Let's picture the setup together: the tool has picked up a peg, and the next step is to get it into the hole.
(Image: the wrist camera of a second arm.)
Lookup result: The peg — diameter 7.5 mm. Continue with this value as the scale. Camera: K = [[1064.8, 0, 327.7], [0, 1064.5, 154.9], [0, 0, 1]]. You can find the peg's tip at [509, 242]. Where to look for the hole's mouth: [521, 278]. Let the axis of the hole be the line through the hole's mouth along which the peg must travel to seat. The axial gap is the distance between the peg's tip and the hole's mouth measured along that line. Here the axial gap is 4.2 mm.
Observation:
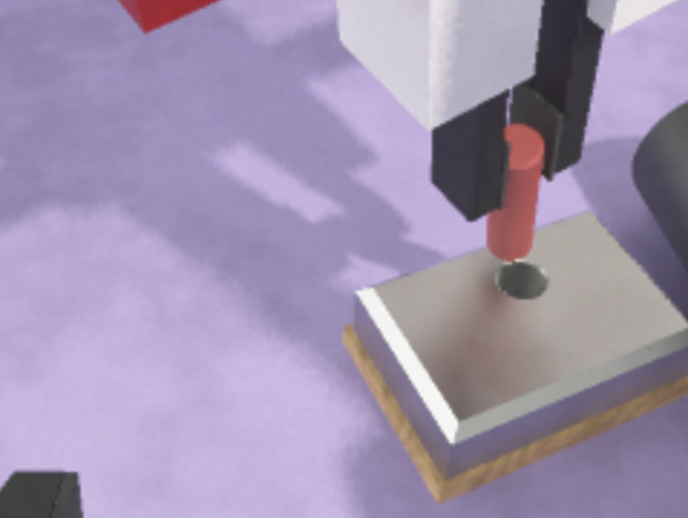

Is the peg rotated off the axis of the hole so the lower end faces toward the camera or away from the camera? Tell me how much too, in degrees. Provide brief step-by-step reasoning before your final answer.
If it were straight, the peg would be seen about 43° from end-on
It's seen about 25° from end-on
Its top leans 43 - 25 = 18° toward the camera, so its lower end points away from the camera
Answer: away, 18°
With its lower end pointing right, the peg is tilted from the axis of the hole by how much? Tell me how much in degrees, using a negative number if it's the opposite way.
+3
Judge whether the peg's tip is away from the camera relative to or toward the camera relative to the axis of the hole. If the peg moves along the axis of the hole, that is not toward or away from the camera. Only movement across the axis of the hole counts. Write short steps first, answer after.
Lower end at [509, 242], hole at [521, 278]
Gap along the axis ≈ 4.2 mm
Pushed straight in, it lands at [505, 259]
Its miss has a component of 15.1 px away from the camera
Scale that way ≈ 4.47 px/mm
Offset = 15.1 / 4.47 = 3.4 mm
Answer: away
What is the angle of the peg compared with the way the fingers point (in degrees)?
11°
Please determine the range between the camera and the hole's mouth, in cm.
18.0 cm
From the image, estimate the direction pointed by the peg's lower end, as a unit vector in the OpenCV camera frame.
[0.11, 0.50, 0.86]
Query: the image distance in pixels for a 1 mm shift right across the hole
6.2
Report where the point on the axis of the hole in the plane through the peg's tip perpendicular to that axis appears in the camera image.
[525, 261]
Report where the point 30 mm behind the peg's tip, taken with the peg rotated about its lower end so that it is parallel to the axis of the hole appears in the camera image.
[540, 104]
